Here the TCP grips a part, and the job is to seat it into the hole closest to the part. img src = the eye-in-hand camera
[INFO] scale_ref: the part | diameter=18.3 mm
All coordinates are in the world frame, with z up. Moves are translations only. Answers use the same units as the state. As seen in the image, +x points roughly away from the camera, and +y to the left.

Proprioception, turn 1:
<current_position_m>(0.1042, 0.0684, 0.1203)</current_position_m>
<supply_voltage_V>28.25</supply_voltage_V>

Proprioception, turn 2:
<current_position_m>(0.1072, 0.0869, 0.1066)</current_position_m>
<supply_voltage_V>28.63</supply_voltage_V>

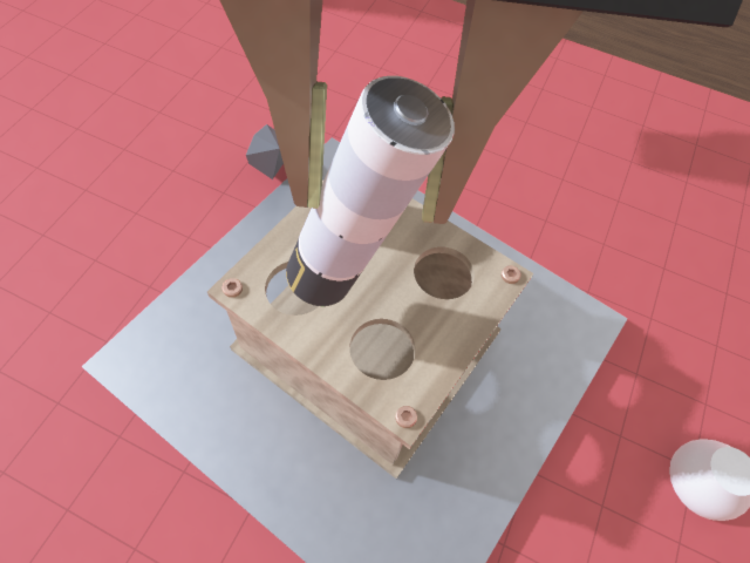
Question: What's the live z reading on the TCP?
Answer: 0.1066
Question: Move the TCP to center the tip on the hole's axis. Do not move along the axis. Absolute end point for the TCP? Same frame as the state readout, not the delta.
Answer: (0.1145, 0.0940, 0.1066)
